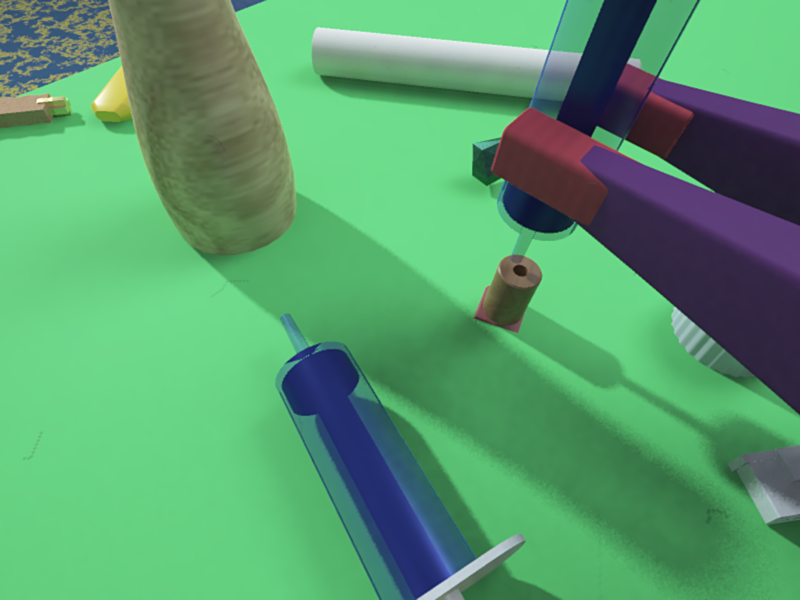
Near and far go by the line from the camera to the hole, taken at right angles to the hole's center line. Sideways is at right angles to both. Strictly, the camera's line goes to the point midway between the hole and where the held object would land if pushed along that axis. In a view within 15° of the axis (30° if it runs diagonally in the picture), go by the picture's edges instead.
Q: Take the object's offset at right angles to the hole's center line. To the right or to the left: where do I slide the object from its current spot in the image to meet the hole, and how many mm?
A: To the right, 2 mm
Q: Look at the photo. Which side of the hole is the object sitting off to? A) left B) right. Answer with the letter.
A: A
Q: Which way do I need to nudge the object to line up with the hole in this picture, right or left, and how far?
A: Right, 2 mm
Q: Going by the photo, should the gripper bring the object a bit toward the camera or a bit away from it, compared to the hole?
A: A bit toward the camera, 1 mm.
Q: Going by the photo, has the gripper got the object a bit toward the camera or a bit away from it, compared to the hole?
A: A bit away from the camera, 1 mm.
